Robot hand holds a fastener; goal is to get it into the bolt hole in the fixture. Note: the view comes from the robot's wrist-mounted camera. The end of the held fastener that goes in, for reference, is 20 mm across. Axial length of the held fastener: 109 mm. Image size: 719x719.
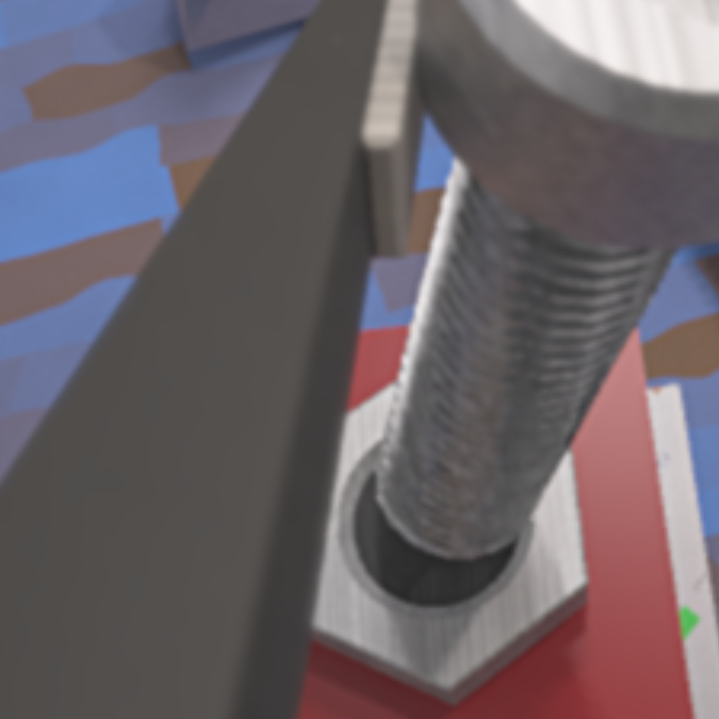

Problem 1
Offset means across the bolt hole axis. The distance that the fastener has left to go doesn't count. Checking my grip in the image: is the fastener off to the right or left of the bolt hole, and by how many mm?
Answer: Right, 3.8 mm

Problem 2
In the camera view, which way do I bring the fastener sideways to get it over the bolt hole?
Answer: To the left

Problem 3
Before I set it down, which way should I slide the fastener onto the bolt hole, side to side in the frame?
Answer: Left

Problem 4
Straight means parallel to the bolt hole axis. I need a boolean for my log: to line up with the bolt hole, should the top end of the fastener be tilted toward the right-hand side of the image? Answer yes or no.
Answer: no
